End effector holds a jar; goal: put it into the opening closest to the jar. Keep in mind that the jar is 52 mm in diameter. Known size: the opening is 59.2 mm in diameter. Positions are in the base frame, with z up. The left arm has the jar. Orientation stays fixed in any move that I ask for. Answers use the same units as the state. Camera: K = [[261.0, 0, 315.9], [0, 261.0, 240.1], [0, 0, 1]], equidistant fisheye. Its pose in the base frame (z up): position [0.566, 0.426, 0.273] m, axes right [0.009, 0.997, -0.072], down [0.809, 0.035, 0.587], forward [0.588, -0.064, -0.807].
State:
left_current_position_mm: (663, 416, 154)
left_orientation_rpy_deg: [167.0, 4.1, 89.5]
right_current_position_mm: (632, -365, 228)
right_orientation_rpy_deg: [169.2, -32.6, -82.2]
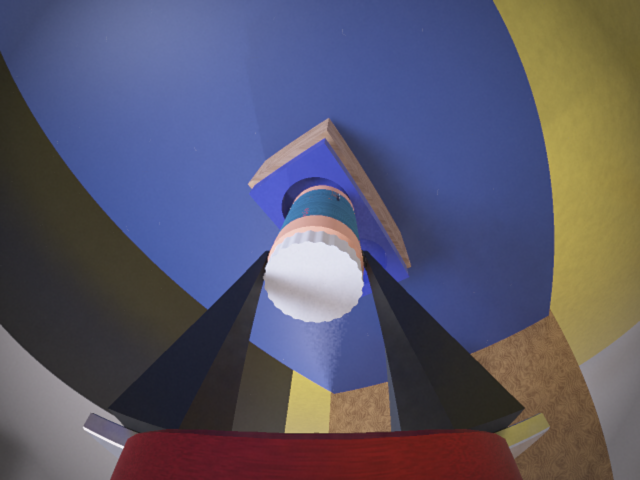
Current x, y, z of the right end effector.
(632, -365, 228)
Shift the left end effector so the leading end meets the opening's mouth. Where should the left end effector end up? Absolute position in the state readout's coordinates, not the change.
(661, 410, 148)
